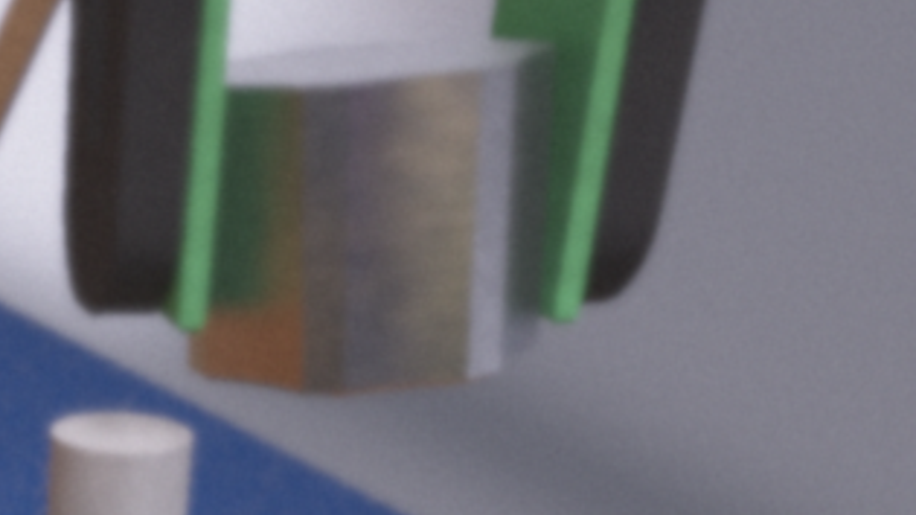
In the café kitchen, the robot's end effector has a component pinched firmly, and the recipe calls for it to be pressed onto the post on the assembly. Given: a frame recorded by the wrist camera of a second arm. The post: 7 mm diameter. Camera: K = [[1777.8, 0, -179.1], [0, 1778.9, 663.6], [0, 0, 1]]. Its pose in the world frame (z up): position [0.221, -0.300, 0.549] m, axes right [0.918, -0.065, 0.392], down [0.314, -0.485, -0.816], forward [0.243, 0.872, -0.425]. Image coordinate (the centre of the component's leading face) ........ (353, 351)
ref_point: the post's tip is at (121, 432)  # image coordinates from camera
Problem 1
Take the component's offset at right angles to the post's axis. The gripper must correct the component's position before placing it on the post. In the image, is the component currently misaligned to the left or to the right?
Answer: To the right
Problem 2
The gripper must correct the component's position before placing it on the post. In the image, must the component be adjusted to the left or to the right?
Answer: To the left
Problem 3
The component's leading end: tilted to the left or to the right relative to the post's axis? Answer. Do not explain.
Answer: right
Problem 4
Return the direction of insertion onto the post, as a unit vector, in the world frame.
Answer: [0.38, -0.09, -0.92]
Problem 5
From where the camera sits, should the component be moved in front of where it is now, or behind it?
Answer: in front
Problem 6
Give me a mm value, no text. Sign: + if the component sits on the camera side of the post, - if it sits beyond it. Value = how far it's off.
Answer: -3.0
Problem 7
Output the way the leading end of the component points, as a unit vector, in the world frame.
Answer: [0.47, -0.11, -0.87]
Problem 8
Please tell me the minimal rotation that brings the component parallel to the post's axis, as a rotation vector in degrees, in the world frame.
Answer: [1, 6, 0]
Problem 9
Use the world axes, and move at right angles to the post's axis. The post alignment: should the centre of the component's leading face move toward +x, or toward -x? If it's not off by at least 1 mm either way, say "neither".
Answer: -x
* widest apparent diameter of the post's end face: 140 px
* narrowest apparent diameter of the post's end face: 40 px
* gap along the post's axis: 4.0 mm
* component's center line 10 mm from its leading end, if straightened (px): (379, 141)
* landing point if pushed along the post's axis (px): (343, 430)
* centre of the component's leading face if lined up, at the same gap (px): (127, 353)
